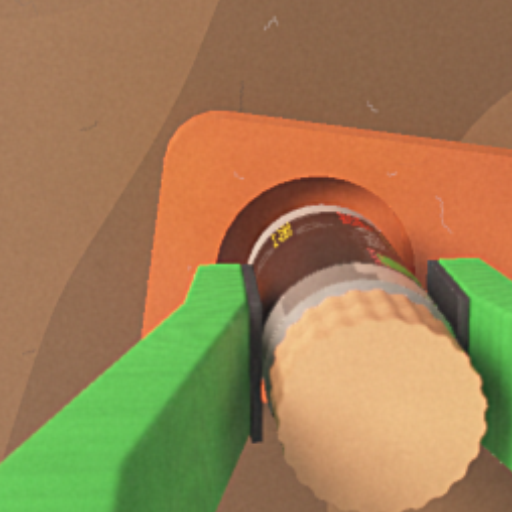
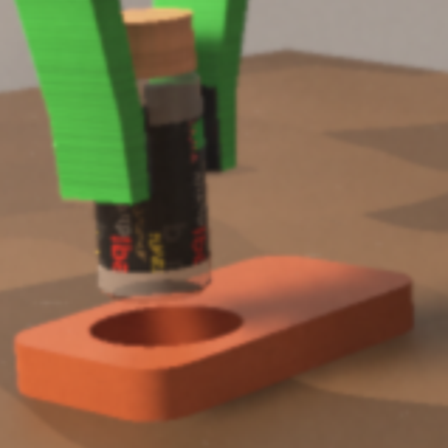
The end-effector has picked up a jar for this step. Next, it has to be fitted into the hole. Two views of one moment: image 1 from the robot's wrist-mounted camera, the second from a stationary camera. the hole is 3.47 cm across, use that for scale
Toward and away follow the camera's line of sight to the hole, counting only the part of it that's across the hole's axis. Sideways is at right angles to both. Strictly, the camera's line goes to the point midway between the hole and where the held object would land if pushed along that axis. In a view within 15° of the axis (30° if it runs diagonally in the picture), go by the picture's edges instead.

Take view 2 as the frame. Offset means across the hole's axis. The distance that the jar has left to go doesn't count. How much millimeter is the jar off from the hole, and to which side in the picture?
1.6 mm to the left

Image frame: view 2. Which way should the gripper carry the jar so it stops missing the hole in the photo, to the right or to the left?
It should carry it to the right.

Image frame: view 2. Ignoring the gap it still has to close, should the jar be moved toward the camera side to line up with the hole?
Yes
